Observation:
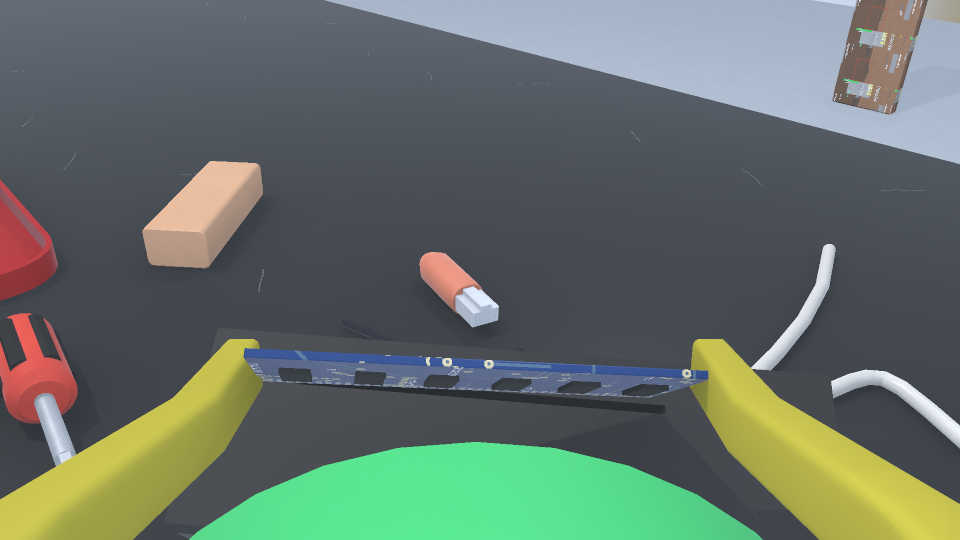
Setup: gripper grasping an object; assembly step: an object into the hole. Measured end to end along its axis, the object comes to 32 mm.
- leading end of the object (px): (462, 386)
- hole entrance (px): (478, 394)
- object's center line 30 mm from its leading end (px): (486, 365)
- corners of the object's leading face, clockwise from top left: (271, 374), (640, 390), (640, 397), (270, 381)
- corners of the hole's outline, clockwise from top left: (305, 376), (658, 404), (658, 413), (303, 384)
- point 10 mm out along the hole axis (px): (477, 379)
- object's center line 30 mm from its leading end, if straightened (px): (454, 328)
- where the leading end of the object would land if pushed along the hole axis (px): (464, 404)
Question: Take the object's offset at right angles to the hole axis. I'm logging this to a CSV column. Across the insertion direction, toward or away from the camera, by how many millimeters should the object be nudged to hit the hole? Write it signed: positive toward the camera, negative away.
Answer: -2
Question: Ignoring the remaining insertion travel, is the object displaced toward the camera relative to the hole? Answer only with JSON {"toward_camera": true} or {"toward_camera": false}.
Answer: {"toward_camera": true}
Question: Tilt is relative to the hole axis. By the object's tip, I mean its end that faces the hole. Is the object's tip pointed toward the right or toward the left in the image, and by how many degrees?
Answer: Toward the left, 10°
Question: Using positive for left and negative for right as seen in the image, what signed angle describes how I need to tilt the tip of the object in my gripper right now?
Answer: -10°
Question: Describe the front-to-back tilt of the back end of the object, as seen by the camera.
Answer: Leaning toward the camera
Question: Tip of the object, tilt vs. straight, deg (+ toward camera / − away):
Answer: -14°
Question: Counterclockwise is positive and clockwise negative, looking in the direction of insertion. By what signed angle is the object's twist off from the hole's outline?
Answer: +5°
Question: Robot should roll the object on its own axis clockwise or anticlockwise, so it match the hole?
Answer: clockwise
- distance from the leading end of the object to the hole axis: 4 mm
